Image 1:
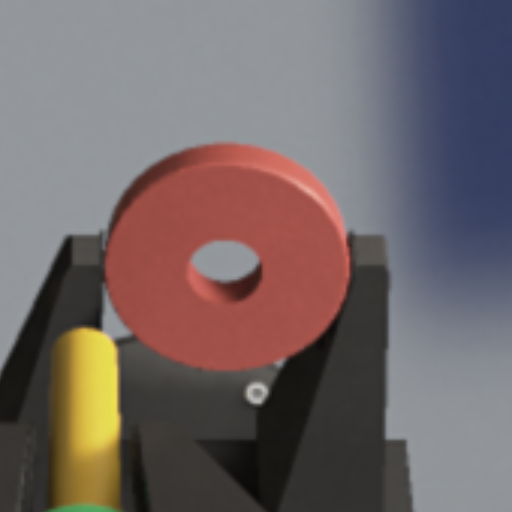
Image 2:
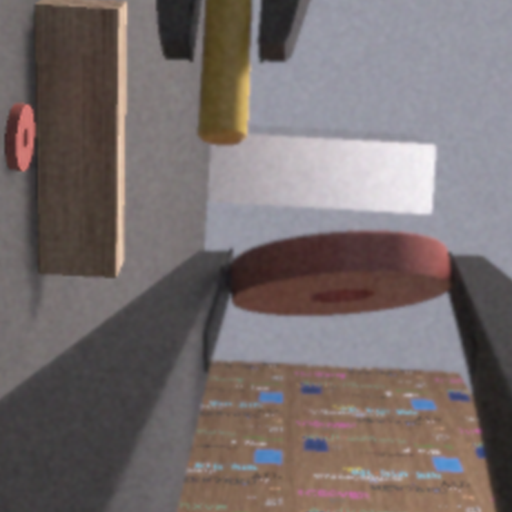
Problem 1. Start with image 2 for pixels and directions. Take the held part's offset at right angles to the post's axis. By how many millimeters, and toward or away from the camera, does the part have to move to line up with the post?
2 mm away from the camera.

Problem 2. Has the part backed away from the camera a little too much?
No

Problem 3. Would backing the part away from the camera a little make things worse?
No

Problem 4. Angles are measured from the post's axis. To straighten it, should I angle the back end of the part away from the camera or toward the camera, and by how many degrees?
Away from the camera, 3 degrees

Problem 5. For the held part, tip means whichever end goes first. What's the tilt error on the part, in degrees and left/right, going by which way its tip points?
5° left

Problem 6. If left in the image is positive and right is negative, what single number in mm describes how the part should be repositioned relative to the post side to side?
+17 mm

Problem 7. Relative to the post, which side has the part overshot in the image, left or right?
Right

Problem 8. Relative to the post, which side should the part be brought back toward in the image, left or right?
Left
